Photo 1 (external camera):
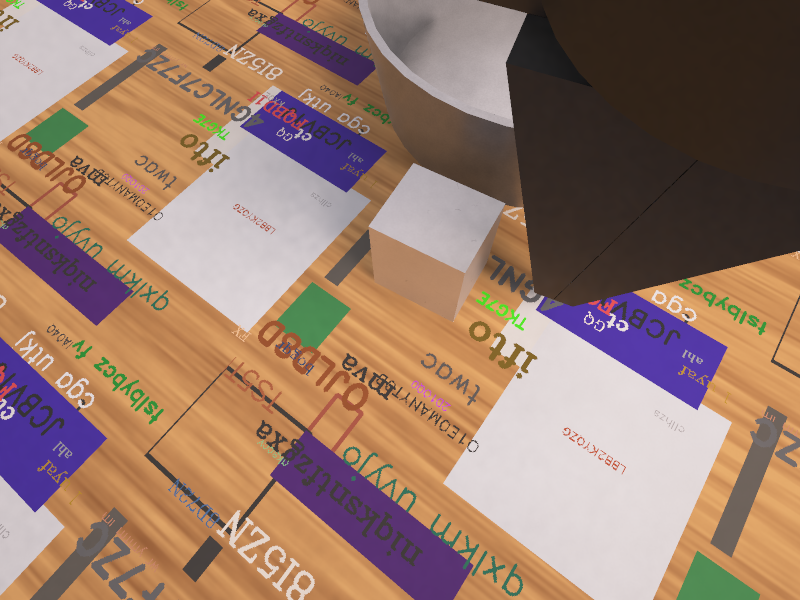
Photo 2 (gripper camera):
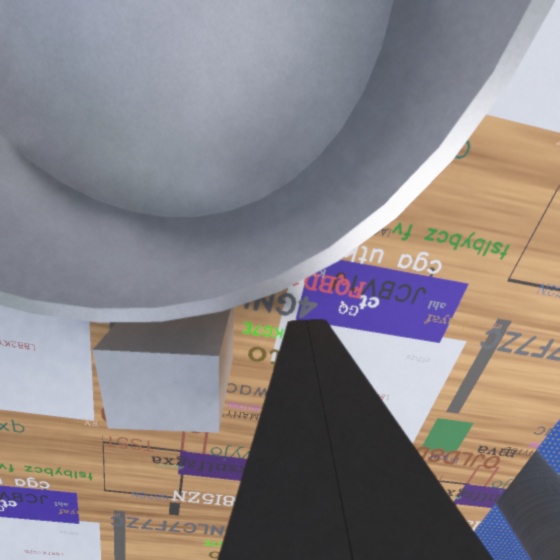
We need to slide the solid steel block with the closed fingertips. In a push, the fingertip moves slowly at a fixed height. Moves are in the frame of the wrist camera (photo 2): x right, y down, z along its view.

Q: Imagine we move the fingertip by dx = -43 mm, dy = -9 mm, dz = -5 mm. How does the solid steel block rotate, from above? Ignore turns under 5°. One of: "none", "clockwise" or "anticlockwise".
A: anticlockwise
